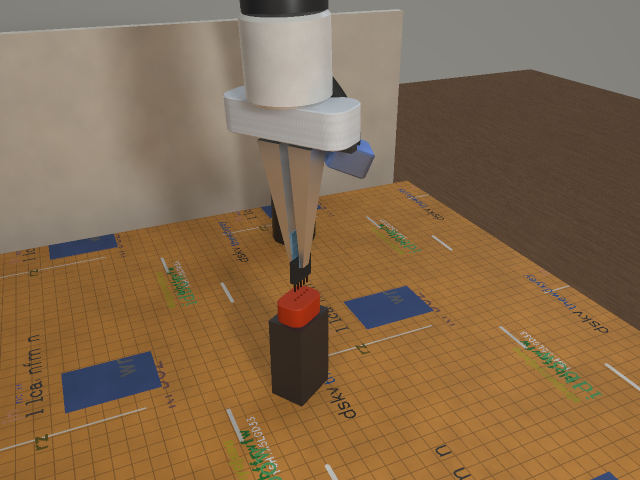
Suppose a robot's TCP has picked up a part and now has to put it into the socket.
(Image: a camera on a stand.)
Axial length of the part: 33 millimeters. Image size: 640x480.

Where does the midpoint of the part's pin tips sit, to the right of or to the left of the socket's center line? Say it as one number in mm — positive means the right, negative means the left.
0.0
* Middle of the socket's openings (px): (301, 294)
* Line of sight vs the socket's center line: 57°
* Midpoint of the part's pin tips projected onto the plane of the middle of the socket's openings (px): (301, 294)
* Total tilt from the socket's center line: 0°
